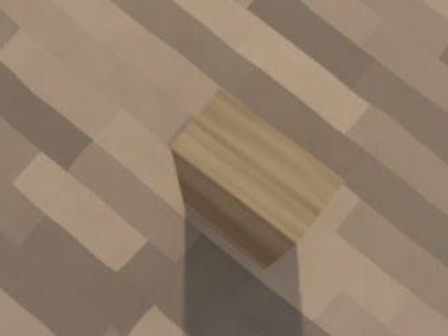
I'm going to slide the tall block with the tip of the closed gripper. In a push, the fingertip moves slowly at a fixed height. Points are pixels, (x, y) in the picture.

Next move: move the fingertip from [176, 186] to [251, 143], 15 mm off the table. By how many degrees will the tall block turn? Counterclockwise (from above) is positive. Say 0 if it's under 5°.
-19
